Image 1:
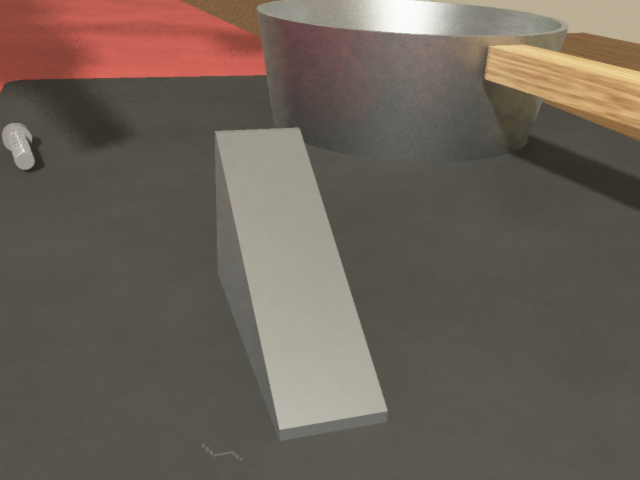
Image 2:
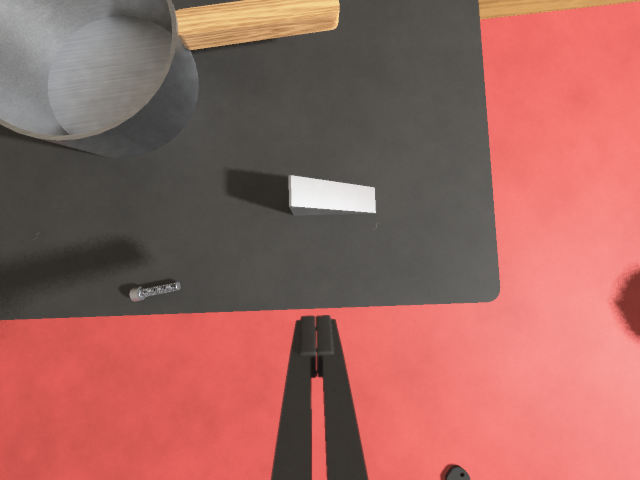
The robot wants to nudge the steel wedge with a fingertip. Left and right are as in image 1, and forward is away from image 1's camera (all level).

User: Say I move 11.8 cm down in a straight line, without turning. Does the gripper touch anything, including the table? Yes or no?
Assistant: Yes
